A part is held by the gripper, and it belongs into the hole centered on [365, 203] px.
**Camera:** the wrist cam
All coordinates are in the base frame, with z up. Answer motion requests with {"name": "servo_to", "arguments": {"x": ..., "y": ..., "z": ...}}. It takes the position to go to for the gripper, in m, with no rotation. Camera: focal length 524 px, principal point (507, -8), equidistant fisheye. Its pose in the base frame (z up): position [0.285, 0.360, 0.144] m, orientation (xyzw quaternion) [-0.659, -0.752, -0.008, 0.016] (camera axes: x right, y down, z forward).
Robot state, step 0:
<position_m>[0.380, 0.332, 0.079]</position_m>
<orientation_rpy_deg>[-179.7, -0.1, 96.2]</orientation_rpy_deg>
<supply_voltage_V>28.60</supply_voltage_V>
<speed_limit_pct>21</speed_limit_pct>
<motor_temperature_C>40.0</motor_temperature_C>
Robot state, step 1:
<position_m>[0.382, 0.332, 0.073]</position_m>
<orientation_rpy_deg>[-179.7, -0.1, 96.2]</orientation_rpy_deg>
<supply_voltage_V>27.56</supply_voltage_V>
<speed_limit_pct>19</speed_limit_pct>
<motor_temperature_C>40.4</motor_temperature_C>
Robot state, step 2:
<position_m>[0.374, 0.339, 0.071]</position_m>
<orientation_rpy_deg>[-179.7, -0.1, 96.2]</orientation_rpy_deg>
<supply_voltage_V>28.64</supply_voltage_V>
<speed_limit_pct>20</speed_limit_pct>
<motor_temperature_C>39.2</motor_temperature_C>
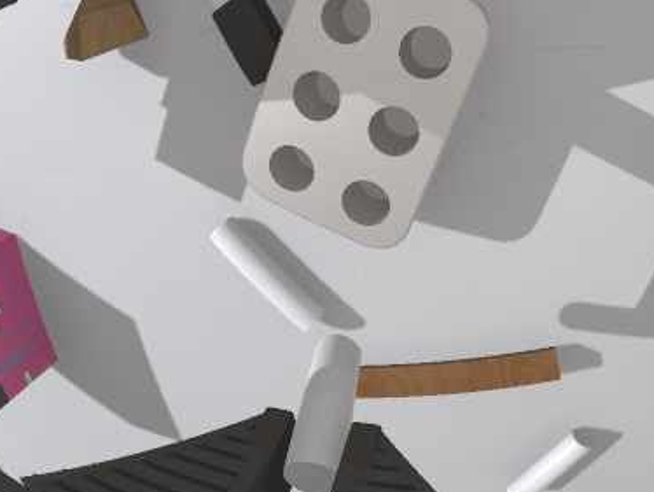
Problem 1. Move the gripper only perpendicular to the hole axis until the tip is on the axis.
{"name": "servo_to", "arguments": {"x": 0.341, "y": 0.340, "z": 0.071}}
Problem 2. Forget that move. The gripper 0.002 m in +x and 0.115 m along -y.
{"name": "servo_to", "arguments": {"x": 0.376, "y": 0.224, "z": 0.071}}
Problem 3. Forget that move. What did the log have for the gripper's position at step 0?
[0.380, 0.332, 0.079]
